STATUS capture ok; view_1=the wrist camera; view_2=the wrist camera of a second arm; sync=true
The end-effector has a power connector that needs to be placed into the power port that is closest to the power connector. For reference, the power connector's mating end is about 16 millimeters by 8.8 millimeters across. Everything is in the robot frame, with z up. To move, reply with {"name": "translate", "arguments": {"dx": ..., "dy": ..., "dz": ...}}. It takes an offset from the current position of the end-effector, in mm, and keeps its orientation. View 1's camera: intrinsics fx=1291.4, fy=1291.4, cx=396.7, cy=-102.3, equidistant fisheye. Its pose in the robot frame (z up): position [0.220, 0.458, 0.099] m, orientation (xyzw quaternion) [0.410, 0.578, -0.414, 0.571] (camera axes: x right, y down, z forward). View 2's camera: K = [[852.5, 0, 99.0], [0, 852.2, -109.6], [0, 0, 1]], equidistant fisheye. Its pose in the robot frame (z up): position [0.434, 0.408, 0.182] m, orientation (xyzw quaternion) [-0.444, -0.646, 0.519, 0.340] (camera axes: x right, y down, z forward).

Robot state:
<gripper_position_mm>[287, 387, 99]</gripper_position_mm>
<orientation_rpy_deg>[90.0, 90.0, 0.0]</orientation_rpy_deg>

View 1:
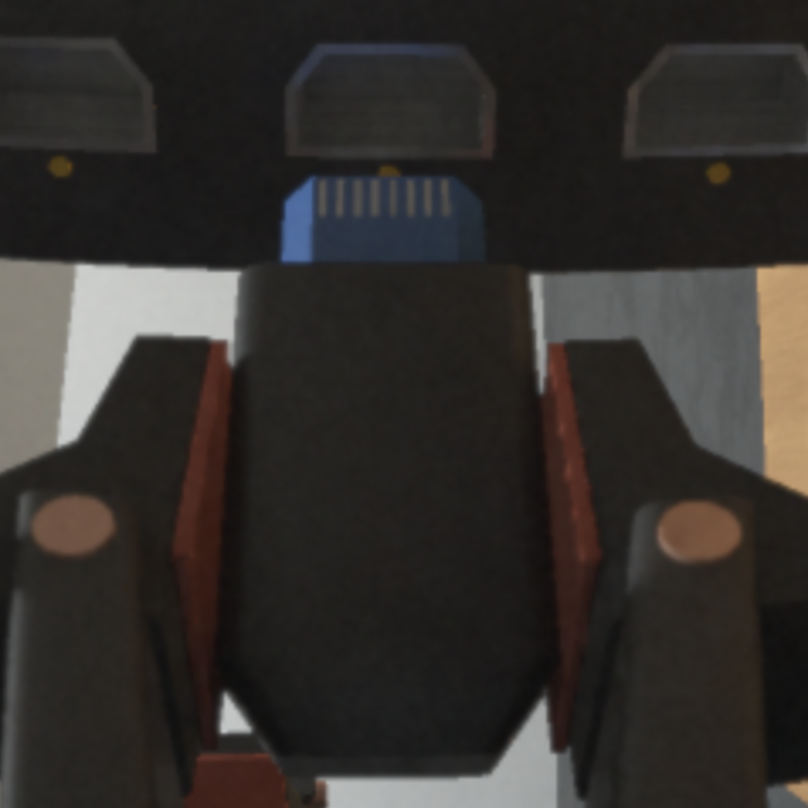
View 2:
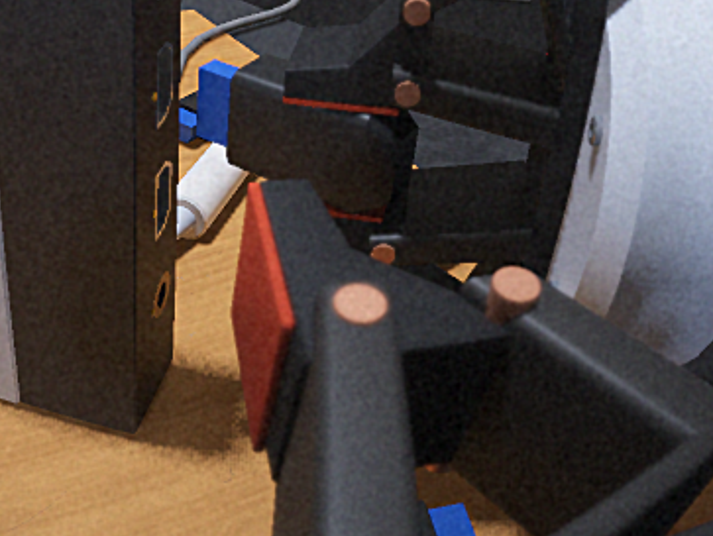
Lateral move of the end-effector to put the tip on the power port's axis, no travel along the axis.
{"name": "translate", "arguments": {"dx": -4, "dy": 0, "dz": 0}}
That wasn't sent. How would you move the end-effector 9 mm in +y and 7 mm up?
{"name": "translate", "arguments": {"dx": 0, "dy": 9, "dz": 7}}
